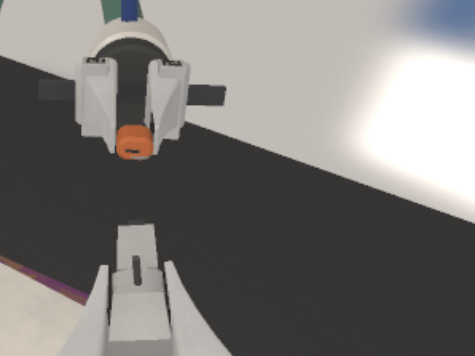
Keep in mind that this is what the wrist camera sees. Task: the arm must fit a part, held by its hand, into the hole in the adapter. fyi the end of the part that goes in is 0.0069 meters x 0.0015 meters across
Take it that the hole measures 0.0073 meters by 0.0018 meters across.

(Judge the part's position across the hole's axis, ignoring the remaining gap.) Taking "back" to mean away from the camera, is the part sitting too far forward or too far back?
too far back

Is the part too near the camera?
No

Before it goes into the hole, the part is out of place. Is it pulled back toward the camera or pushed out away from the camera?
Pushed out

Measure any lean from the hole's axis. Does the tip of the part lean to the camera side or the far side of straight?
It leans to the far side, by 2.1°.

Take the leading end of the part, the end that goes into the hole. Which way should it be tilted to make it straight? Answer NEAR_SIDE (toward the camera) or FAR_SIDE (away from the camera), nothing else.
NEAR_SIDE

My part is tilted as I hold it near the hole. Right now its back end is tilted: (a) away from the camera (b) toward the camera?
b
